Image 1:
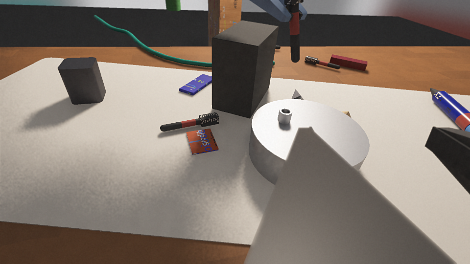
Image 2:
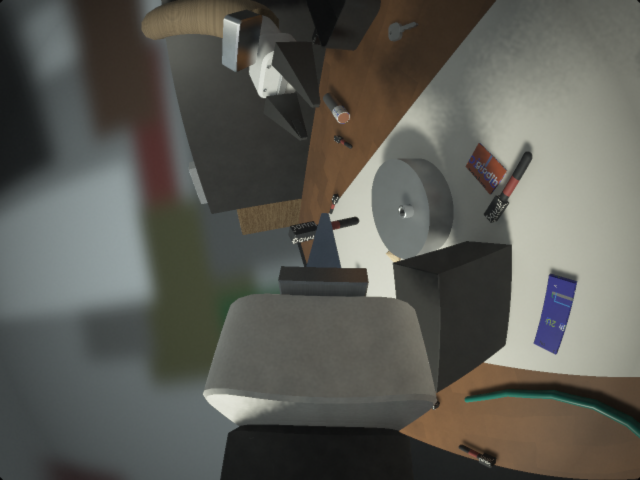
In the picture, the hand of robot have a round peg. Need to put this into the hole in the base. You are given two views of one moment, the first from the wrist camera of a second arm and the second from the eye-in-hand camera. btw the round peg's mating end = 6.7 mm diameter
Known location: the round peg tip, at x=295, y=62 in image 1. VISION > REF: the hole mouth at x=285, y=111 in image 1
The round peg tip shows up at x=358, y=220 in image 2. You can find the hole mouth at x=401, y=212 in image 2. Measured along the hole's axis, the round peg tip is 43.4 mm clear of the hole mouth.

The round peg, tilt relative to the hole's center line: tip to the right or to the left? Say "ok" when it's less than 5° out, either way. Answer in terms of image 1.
right

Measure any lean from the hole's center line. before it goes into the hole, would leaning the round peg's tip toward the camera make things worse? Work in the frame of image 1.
yes

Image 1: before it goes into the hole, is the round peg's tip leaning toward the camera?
yes
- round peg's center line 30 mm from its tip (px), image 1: x=294, y=19
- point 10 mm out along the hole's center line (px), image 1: x=288, y=101
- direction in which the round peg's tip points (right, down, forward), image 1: [0.15, 0.85, 0.51]
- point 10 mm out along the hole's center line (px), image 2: x=392, y=213
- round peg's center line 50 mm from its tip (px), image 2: x=303, y=232
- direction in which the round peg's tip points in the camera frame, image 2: [0.85, -0.21, 0.49]
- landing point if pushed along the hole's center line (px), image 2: x=402, y=212
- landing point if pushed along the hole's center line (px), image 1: x=285, y=110

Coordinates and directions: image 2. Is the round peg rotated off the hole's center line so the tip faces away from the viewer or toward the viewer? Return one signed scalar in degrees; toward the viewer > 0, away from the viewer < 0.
-14

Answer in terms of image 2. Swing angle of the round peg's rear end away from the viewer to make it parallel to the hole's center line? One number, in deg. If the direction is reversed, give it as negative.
14
